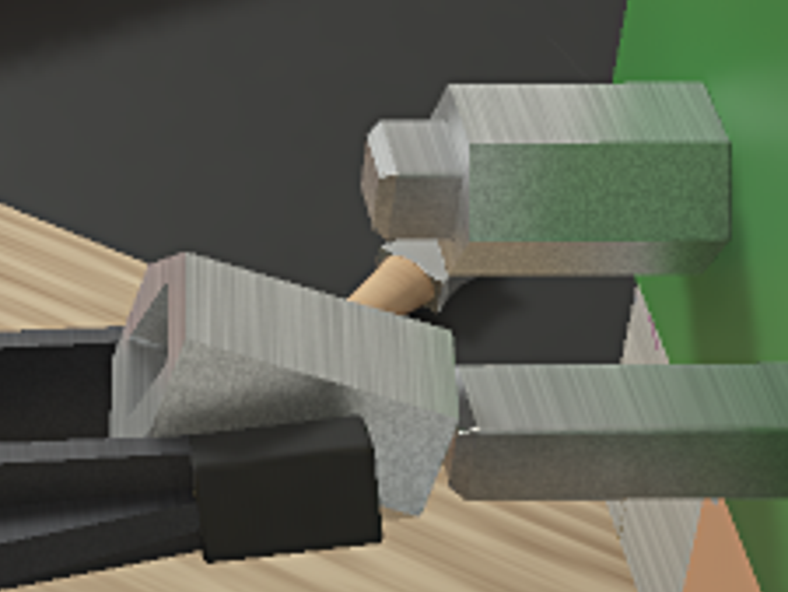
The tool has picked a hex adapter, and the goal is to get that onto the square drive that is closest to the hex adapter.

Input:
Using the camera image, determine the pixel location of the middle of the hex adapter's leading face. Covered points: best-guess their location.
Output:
(414, 427)
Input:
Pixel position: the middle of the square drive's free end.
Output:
(445, 433)
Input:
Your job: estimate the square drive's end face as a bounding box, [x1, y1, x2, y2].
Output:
[432, 374, 459, 492]
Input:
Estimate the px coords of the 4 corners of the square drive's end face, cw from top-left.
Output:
(442, 374), (459, 431), (449, 492), (432, 435)
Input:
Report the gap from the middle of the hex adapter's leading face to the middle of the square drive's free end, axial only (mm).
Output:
4.4 mm
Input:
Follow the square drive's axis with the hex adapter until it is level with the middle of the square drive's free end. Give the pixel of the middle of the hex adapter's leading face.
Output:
(448, 427)
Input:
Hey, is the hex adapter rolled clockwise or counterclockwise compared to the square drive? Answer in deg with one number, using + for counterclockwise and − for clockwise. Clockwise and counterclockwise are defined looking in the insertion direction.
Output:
-11
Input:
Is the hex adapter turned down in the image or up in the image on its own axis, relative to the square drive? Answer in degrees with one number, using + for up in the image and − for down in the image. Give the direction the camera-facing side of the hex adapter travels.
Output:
-11
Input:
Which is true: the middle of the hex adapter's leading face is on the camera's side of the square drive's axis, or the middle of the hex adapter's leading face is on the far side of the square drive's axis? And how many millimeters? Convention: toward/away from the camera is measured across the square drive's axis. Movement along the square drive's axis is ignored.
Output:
camera's side, 1.8 mm
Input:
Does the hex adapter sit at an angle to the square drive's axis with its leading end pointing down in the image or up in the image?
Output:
down
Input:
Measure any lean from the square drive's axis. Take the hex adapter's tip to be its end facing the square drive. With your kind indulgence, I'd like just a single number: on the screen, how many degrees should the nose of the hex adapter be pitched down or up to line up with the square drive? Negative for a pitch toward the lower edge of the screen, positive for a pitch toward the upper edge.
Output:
+16°
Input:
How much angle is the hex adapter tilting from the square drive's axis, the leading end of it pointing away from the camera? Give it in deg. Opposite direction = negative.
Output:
10
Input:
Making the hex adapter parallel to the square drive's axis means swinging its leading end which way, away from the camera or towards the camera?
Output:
towards
